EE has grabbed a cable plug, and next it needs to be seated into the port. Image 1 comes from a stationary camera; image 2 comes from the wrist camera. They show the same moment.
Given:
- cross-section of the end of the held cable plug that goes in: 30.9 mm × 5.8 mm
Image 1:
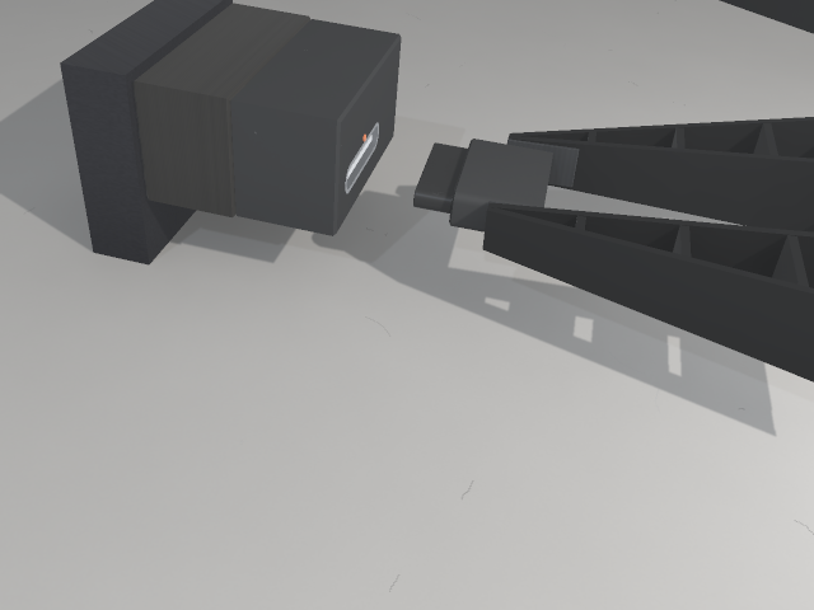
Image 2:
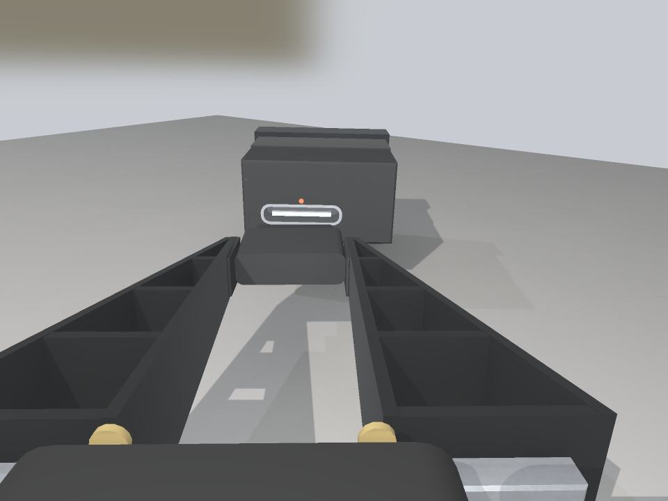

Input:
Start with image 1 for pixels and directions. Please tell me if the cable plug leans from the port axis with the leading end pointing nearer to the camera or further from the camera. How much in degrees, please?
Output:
Nearer, 1.9°
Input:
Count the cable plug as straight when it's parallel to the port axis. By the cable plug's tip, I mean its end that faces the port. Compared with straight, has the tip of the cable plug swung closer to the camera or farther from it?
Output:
closer
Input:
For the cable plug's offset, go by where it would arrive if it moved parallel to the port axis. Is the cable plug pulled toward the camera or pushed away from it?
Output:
pulled
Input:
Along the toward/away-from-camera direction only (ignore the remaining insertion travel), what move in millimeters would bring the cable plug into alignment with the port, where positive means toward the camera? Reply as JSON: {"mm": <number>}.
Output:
{"mm": -1.1}
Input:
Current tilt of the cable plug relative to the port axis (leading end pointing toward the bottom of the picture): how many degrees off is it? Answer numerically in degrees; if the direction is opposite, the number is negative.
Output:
0.7
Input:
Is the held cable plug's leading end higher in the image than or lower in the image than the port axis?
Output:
Lower
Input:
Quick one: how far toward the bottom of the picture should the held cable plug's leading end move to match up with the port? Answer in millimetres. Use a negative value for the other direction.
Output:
-1.3
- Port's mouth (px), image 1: (362, 156)
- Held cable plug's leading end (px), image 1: (424, 173)
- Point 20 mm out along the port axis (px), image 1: (430, 169)
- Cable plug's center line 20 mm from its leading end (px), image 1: (493, 186)
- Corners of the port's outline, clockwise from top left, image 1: (378, 123), (376, 142), (346, 192), (347, 172)
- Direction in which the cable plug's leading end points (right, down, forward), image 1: [-0.97, -0.20, 0.11]
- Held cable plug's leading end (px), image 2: (294, 231)
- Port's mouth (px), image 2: (301, 214)
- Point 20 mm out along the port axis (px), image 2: (298, 231)
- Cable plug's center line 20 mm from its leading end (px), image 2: (292, 251)
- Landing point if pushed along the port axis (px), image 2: (297, 216)
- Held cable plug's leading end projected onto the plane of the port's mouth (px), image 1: (361, 161)
